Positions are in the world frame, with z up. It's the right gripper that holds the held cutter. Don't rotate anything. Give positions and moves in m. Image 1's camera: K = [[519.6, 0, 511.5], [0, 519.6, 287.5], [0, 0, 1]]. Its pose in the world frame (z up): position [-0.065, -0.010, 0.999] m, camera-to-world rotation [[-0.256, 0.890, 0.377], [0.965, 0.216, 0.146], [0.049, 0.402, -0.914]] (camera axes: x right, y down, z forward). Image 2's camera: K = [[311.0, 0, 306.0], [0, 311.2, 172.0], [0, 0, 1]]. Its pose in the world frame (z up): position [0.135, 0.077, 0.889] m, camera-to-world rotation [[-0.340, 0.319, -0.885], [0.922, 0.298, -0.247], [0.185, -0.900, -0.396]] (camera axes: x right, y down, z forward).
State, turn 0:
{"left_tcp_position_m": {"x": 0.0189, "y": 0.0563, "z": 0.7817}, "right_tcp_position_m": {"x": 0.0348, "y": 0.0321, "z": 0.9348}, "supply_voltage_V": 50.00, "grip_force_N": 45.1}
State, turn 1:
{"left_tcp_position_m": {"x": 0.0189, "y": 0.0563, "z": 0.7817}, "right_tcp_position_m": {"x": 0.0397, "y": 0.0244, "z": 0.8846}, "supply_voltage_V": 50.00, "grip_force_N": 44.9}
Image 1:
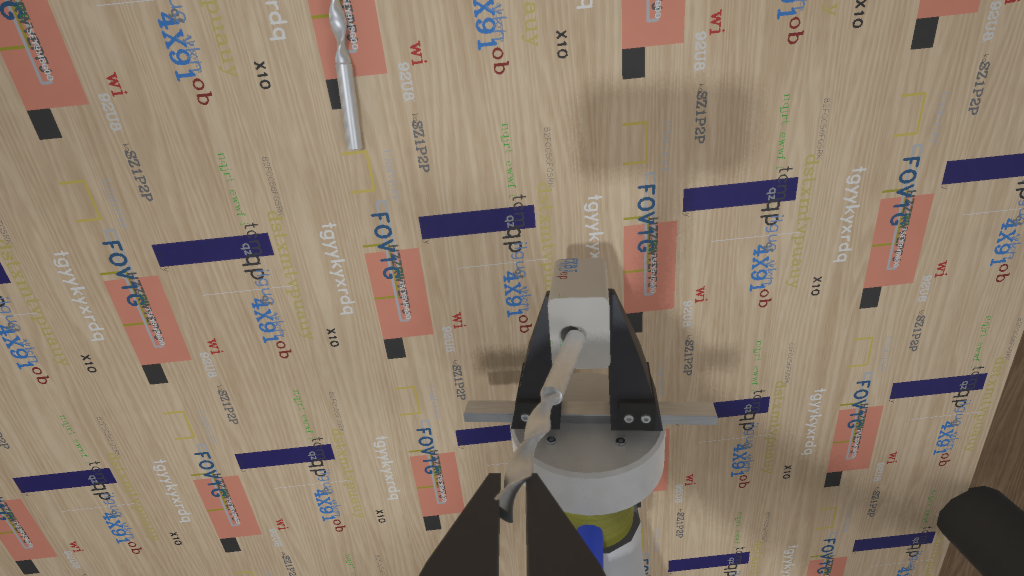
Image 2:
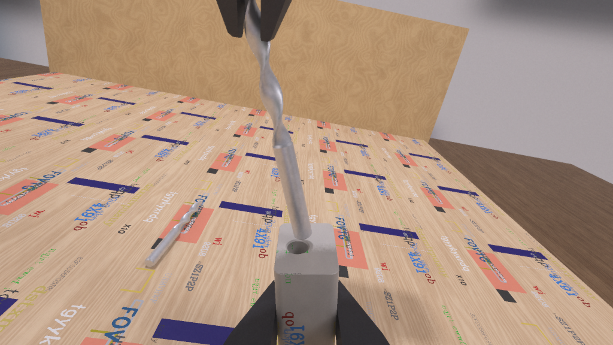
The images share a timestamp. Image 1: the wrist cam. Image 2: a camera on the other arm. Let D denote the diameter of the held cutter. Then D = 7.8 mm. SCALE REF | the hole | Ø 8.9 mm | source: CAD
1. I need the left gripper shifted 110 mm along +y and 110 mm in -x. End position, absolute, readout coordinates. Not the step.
{"x": -0.0911, "y": 0.1663, "z": 0.7817}
